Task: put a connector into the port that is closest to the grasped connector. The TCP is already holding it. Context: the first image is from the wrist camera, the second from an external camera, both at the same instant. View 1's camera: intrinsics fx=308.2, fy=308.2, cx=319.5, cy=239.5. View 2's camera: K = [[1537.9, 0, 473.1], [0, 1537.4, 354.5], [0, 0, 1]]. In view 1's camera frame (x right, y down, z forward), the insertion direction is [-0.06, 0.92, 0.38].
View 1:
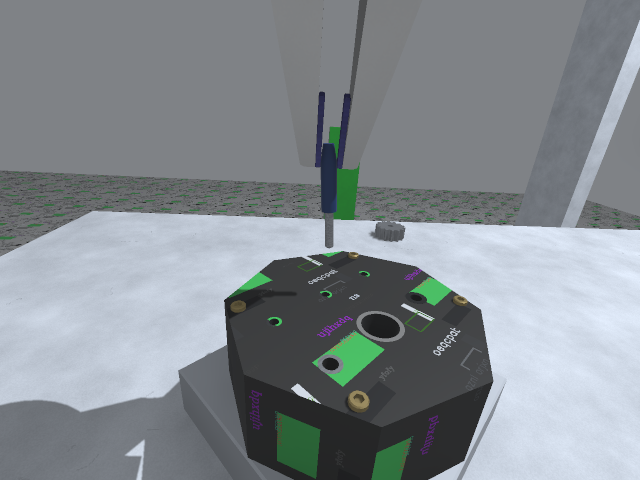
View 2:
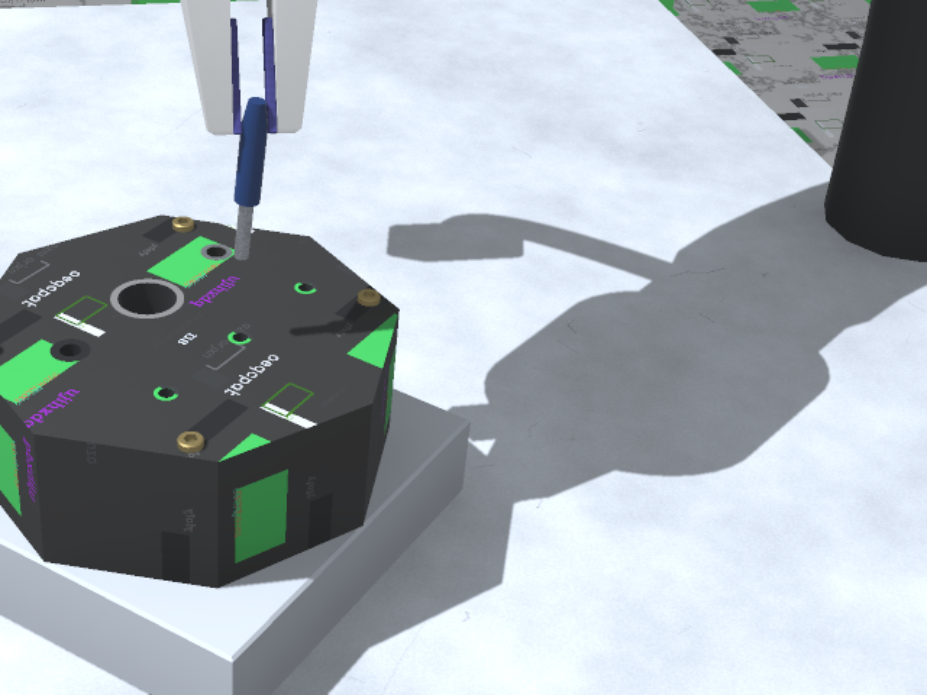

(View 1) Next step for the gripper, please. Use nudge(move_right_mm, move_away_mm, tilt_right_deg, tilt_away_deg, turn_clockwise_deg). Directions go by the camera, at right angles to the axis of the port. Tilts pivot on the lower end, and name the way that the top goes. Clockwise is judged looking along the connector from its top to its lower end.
nudge(0.0, 0.1, 4, 1, 0)
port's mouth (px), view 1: [325, 294]
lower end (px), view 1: [329, 247]
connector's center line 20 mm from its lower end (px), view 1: [329, 206]
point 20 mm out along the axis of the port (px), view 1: [328, 259]
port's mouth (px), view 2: [239, 337]
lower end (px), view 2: [240, 258]
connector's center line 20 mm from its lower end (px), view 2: [247, 193]
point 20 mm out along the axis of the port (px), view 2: [240, 278]
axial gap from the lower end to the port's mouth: 26 mm
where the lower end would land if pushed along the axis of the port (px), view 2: [239, 337]
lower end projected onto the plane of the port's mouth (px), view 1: [325, 294]
